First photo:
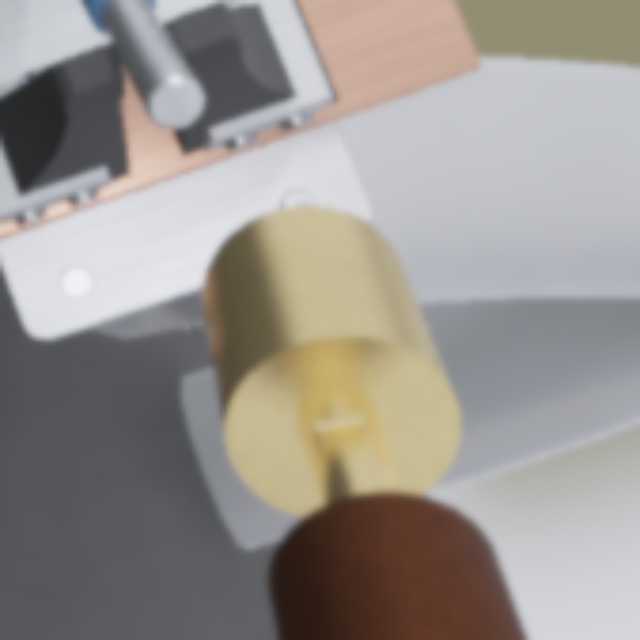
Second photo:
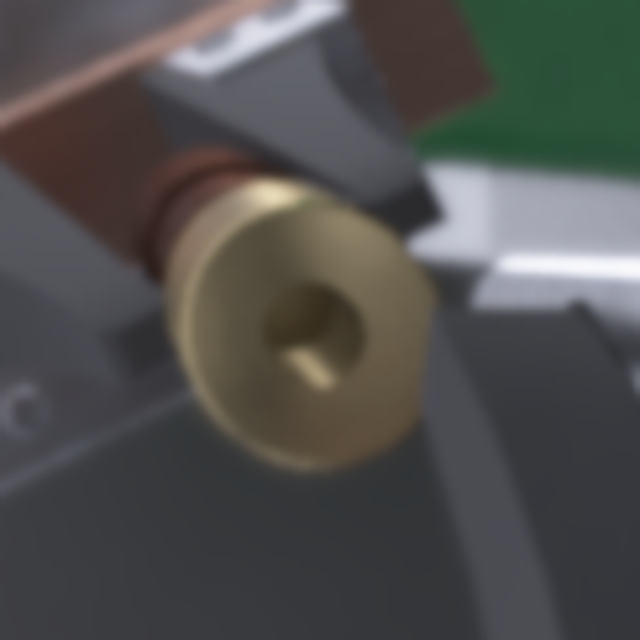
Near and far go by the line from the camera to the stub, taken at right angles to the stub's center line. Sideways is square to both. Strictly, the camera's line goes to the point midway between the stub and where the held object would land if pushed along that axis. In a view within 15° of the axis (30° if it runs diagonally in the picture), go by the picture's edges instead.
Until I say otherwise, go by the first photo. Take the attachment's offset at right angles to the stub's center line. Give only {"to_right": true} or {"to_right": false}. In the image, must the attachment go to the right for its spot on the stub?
{"to_right": false}

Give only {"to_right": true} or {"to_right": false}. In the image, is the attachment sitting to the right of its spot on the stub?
{"to_right": true}

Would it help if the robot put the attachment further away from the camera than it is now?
No

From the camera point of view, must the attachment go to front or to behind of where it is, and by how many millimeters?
To front, 2.0 mm

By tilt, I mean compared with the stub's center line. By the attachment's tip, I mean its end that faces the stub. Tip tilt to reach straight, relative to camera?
6° toward the camera.

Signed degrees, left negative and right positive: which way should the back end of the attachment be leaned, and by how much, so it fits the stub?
+7°
